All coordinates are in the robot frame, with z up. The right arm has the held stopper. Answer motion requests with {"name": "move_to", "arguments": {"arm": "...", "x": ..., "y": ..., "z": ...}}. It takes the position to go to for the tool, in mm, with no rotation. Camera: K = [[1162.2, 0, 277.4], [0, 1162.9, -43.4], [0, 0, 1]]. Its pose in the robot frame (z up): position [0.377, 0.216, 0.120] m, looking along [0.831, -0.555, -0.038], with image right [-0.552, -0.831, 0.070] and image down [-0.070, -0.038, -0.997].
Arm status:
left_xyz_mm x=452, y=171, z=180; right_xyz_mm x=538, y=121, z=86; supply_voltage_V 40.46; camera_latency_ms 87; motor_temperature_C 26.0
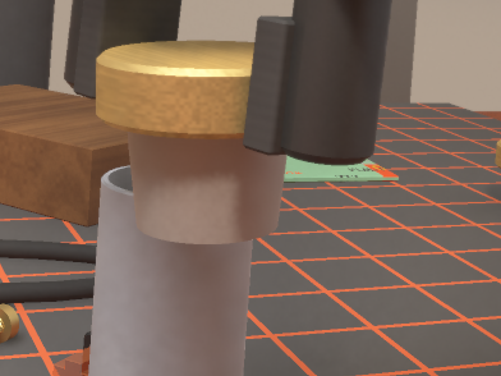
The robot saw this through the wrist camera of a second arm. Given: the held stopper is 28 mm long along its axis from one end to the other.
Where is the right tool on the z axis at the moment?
86 mm
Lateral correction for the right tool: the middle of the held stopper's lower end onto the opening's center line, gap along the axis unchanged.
{"name": "move_to", "arguments": {"arm": "right", "x": 568, "y": 110, "z": 86}}
